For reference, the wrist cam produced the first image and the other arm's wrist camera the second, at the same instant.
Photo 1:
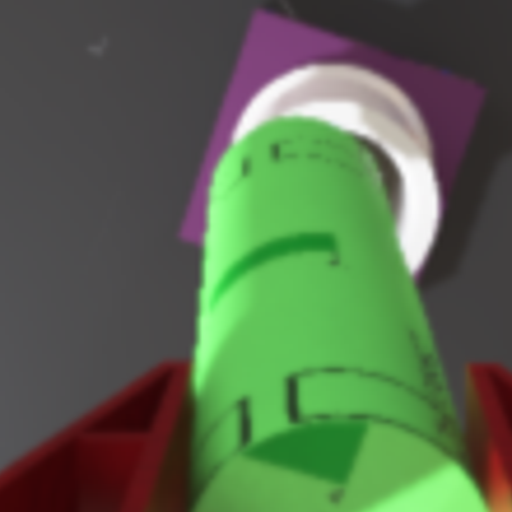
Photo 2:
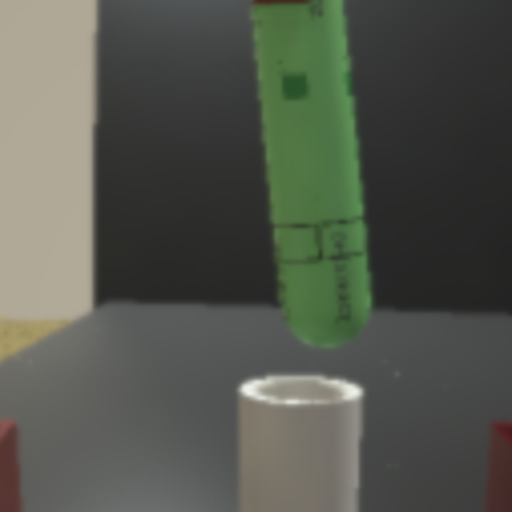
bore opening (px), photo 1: (331, 206)
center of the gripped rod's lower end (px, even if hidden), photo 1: (294, 179)
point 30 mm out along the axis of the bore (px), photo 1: (332, 246)
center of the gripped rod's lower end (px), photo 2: (330, 345)
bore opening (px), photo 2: (301, 389)
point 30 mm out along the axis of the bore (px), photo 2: (304, 273)
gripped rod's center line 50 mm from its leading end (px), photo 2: (311, 151)
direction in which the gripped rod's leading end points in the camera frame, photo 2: [0.10, 0.98, 0.19]
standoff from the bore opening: 11.1 mm
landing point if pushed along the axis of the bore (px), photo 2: (328, 387)
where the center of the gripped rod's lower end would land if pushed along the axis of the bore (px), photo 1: (296, 167)
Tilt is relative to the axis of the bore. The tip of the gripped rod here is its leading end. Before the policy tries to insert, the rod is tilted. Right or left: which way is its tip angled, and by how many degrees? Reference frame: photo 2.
Right, 7 degrees
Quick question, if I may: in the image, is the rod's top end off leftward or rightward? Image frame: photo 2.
It is off 7° leftward.
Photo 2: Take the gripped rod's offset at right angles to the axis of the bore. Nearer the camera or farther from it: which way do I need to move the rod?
Nearer the camera.
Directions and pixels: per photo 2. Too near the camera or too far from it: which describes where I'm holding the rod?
Too far from it.
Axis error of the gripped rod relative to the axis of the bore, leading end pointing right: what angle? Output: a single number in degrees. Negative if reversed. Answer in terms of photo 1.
-3
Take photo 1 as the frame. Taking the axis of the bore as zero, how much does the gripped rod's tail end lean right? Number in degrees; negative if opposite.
+3
